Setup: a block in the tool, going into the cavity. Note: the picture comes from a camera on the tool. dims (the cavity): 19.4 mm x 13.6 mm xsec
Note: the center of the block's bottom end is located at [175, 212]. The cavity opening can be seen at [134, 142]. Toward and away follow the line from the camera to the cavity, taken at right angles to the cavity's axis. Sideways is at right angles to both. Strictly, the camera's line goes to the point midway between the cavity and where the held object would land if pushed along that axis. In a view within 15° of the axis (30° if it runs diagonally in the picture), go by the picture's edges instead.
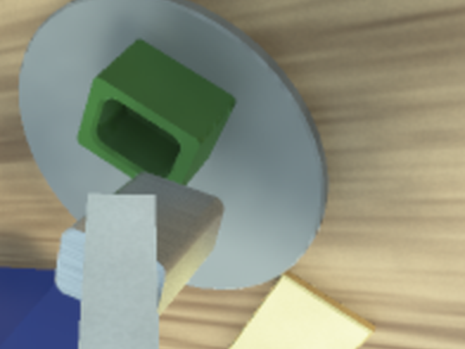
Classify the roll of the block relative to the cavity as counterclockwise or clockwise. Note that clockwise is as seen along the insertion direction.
counterclockwise
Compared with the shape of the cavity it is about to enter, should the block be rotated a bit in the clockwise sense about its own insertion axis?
Yes
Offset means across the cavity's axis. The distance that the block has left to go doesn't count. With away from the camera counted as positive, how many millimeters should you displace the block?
14.2 mm
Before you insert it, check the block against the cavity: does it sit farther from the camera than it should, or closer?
Closer
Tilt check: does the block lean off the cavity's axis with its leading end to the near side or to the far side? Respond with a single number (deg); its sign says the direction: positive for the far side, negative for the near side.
19
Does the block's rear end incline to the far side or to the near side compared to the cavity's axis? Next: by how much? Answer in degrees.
near side, 19°
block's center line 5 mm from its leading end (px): [165, 222]
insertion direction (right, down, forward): [0.53, -0.62, 0.58]
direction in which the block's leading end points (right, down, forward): [0.43, -0.40, 0.81]
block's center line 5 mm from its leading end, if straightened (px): [162, 228]
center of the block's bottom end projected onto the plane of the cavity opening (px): [222, 154]
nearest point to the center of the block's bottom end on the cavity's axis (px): [84, 195]
